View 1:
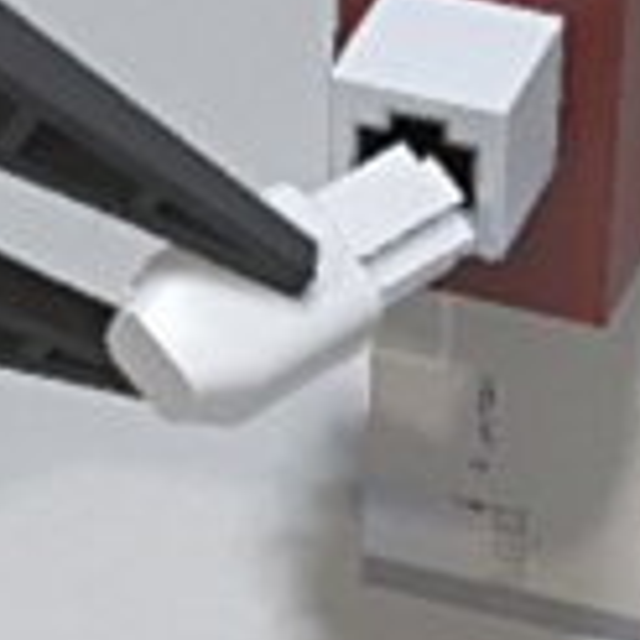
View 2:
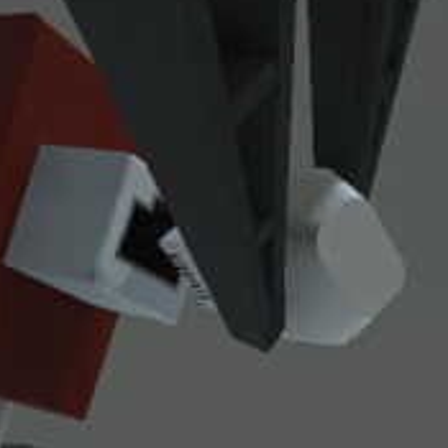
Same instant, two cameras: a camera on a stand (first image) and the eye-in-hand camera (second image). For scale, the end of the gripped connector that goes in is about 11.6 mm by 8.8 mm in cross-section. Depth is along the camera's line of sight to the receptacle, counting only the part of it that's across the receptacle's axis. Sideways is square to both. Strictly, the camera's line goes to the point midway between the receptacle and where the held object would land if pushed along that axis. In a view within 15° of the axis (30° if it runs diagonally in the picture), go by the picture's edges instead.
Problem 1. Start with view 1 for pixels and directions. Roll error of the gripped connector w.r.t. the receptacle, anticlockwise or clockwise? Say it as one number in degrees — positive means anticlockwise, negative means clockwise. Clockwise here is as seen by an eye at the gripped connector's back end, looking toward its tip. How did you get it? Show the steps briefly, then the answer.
Across its tip, its midline runs from [391, 160] to [463, 250]
Matched to the receptacle, that would run from [385, 181] to [469, 230]
So it's rolled about 29° clockwise
Answer: -29
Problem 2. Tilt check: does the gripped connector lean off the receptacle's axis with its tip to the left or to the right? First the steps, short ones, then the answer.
Tip at [427, 205]
30 mm back along its center line: [209, 332]
If it were straight, that would be at [325, 370]
The difference has a component of 118.7 px to the left
At about 10.5 px/mm, that's 118.7 / 10.5 = 11.3 mm
Its back end leans asin(11.3 / 30) = 22° that way, so its tip points to the right
Answer: right
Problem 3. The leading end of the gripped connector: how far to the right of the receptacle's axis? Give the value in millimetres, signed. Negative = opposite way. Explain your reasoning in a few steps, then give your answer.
Tip at [427, 205], receptacle at [415, 167]
Gap along the axis ≈ 5.6 mm
Pushed straight in, it lands at [445, 176]
Its miss has a component of 30.5 px to the right
Scale that way ≈ 10.09 px/mm
Offset = 30.5 / 10.09 = 3.0 mm
Answer: 3.0
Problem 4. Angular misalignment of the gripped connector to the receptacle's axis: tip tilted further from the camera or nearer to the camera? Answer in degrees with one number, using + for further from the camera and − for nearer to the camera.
-12
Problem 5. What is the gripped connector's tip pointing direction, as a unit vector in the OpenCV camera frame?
[0.70, -0.47, 0.54]
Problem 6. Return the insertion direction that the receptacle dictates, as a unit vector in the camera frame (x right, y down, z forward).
[0.32, -0.61, 0.72]
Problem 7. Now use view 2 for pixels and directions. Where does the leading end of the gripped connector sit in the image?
[199, 261]
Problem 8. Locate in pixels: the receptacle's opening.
[156, 246]
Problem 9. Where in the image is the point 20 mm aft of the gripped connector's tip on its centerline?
[271, 260]
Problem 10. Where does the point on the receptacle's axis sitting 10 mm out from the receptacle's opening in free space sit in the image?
[211, 255]
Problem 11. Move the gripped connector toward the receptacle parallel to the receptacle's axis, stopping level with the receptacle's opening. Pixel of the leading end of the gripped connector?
[170, 256]
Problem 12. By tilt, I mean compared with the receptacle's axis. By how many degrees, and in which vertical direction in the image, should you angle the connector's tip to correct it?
5° up
